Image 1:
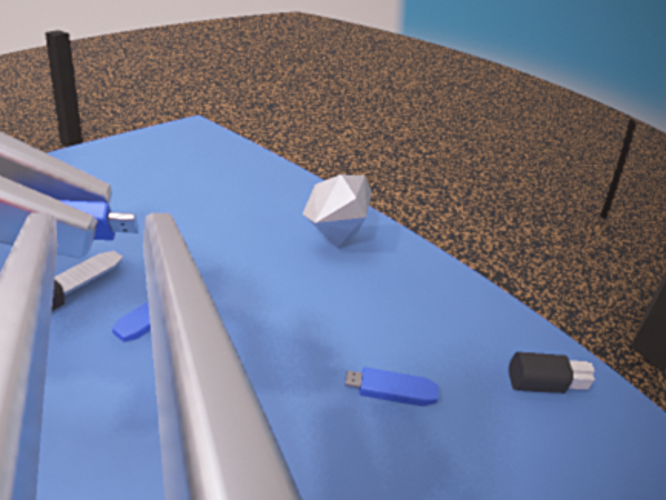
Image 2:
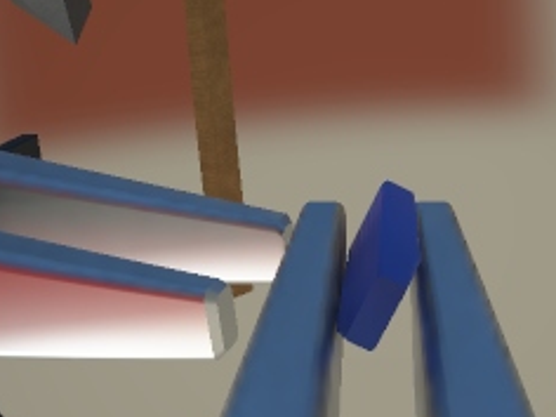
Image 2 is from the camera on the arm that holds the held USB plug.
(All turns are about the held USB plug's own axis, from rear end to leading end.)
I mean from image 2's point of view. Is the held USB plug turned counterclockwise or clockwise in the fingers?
clockwise
